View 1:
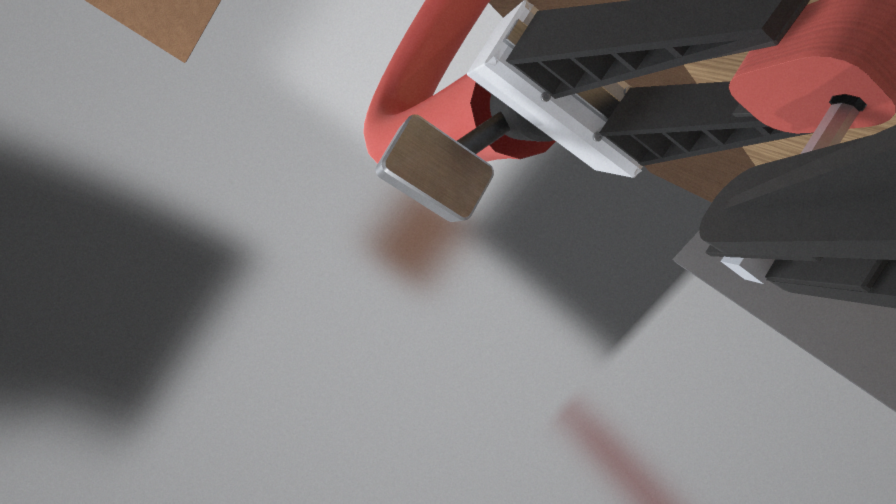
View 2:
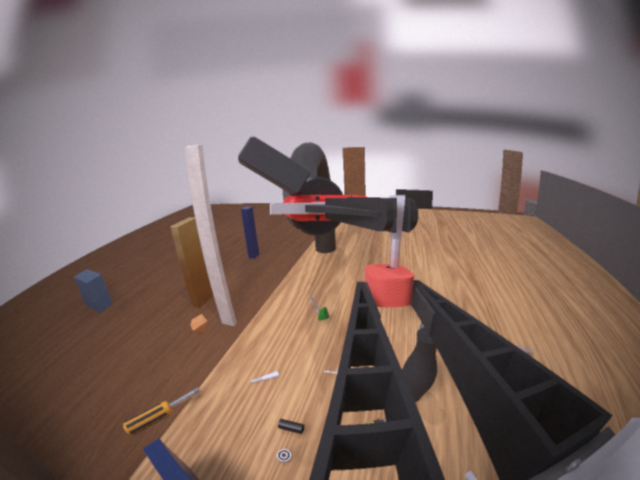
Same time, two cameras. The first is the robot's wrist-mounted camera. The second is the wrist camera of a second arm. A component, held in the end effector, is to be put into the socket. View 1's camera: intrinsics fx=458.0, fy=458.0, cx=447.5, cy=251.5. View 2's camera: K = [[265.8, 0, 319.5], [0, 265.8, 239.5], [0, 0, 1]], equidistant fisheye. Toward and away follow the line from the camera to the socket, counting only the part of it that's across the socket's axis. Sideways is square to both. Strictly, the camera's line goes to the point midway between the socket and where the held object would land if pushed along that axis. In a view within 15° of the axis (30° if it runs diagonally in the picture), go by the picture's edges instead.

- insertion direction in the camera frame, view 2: [0.00, 0.99, 0.15]
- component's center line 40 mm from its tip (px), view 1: (745, 266)
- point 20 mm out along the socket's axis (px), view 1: (797, 183)
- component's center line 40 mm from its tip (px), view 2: (396, 198)

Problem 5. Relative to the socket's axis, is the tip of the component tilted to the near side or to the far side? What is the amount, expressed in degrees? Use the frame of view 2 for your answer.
0 deg
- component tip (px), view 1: (843, 110)
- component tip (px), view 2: (394, 266)
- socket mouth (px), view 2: (391, 267)

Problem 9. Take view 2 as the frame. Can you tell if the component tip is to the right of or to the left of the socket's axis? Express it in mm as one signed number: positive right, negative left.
1.8

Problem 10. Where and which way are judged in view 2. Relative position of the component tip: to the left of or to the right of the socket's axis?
right
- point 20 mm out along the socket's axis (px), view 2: (393, 233)
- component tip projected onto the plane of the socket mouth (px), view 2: (394, 267)
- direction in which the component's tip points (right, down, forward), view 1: [0.52, -0.85, -0.02]
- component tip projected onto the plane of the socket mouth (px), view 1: (845, 108)
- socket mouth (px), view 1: (847, 103)

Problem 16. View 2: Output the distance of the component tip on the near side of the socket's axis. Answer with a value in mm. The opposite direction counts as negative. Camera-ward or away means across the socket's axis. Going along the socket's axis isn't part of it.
0.8

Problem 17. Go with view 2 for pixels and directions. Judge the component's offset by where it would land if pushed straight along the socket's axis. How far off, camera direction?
0.8 mm too close to the camera.
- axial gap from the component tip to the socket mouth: 0.5 mm
